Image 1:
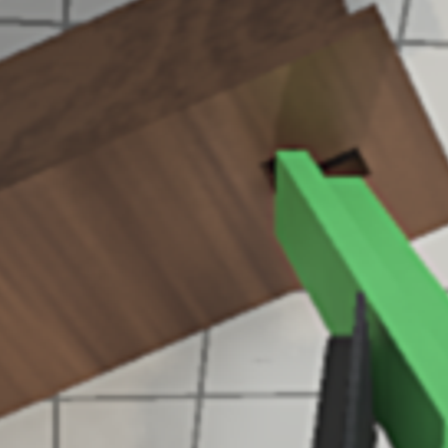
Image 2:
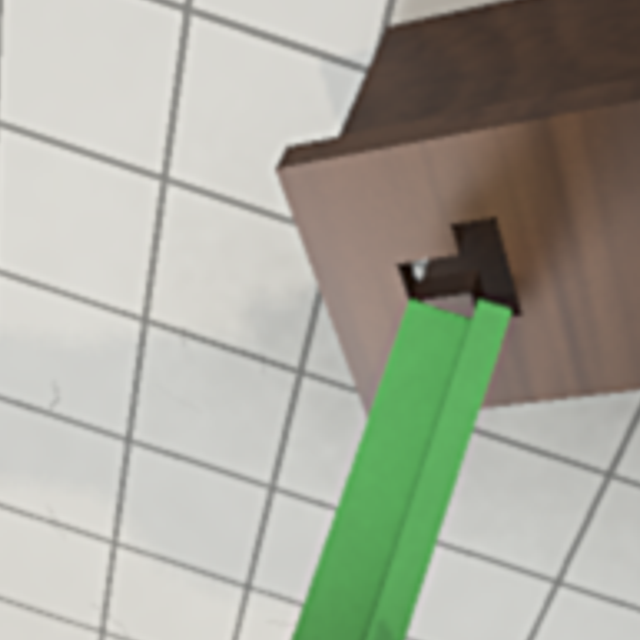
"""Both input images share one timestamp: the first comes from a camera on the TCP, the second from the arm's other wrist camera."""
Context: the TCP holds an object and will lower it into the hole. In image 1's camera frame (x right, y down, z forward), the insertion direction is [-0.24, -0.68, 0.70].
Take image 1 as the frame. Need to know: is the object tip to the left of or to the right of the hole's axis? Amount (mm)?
Left, 0.8 mm

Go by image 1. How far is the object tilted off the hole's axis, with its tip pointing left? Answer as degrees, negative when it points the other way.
7

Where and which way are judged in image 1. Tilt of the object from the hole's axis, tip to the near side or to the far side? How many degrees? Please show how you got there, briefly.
If it were straight, the object would be seen about 38° from end-on
It's seen about 21° from end-on
Its tail end leans 38 - 21 = 17° to the near side, so its tip points to the far side
Answer: Far side, 17°

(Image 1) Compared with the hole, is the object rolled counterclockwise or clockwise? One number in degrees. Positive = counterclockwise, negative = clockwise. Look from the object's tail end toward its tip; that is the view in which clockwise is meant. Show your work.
Across its tip, its midline runs from (279, 191) to (354, 190)
Matched to the hole, that would run from (284, 208) to (350, 172)
So it's rolled about 29° clockwise
Answer: -29

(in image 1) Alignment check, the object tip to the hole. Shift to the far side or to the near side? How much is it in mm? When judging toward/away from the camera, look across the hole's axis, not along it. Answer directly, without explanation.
Far side, 1.8 mm

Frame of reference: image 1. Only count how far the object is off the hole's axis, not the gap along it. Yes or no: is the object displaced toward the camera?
Yes

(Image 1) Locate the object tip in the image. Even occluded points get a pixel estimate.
(317, 190)

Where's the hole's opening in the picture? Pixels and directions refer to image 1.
(321, 179)

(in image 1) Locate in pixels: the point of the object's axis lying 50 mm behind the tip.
(441, 379)

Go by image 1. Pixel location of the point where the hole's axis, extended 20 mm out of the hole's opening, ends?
(352, 295)

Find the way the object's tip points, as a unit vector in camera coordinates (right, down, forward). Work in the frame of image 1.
[-0.30, -0.41, 0.86]

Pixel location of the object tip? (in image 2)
(456, 320)

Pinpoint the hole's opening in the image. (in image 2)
(455, 275)

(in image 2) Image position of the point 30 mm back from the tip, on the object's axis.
(360, 604)

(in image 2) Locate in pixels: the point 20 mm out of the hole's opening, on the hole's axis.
(411, 411)

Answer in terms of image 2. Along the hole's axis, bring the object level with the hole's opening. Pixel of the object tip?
(464, 293)

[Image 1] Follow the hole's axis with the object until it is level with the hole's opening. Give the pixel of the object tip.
(311, 167)

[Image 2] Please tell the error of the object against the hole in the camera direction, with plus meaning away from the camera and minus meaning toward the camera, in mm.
+1.5 mm
